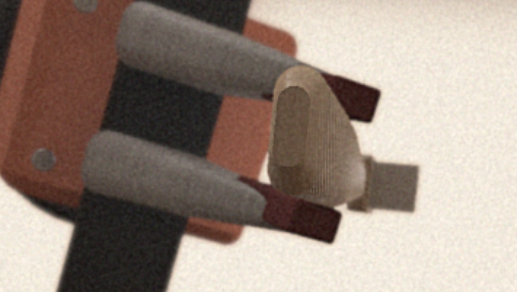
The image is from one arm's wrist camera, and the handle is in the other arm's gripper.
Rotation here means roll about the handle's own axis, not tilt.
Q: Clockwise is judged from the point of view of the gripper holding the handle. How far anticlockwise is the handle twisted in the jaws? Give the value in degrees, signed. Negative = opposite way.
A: -12
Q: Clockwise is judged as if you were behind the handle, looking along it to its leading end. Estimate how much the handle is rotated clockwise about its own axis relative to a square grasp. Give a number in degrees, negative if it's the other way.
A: 12
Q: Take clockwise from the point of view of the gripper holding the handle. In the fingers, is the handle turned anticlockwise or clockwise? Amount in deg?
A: 12° clockwise
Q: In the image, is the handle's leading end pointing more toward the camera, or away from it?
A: toward
